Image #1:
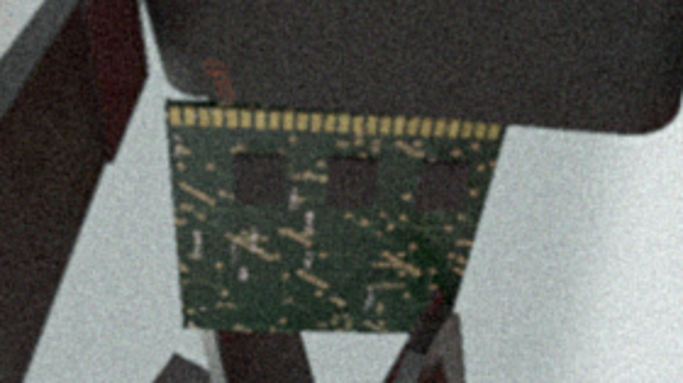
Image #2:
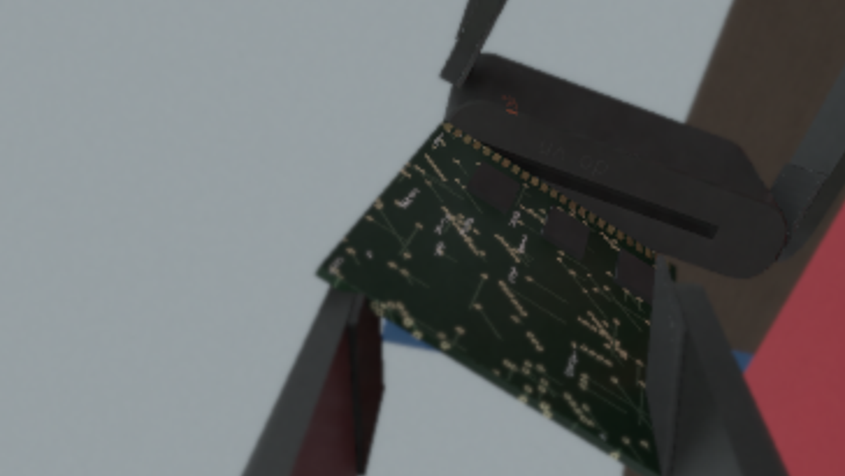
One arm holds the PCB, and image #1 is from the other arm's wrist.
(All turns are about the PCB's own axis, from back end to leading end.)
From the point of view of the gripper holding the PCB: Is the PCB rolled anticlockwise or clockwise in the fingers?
Clockwise
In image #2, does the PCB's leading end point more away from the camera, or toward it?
Away
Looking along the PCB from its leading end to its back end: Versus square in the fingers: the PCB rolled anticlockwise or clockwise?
Anticlockwise
